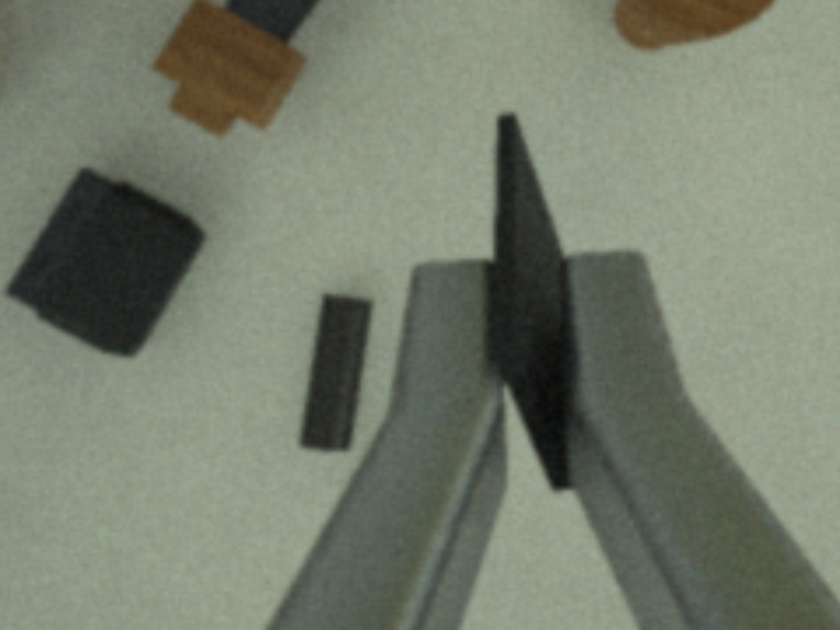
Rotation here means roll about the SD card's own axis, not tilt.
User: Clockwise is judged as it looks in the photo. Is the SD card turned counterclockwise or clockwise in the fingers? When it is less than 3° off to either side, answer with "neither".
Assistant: Counterclockwise

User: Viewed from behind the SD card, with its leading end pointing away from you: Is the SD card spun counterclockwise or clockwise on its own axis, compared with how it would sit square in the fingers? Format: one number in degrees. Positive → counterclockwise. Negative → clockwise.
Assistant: 13

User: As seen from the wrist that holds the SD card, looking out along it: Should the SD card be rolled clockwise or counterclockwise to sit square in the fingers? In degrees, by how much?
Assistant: 13° clockwise

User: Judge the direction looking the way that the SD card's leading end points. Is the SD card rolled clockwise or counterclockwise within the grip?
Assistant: Counterclockwise
